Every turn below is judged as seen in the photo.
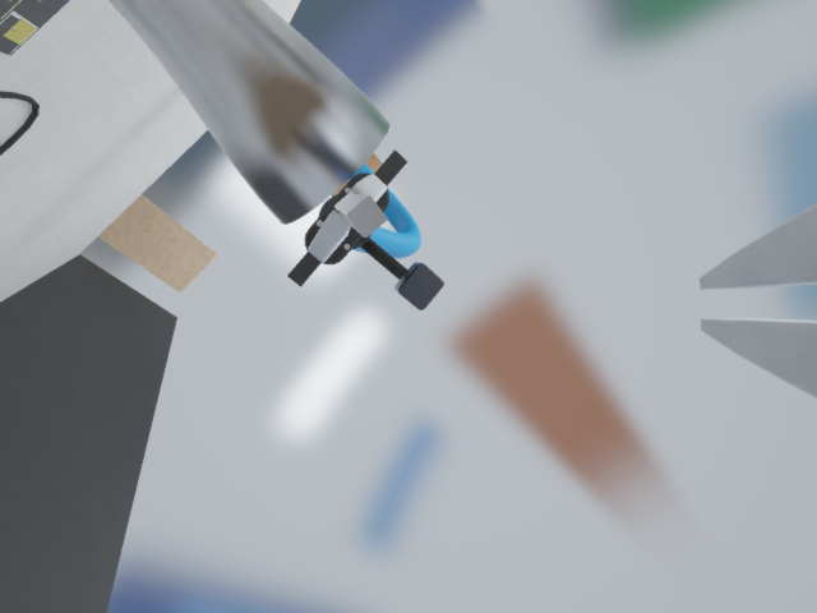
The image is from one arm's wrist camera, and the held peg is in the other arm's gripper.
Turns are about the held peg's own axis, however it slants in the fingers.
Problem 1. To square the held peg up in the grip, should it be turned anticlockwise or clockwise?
Anticlockwise
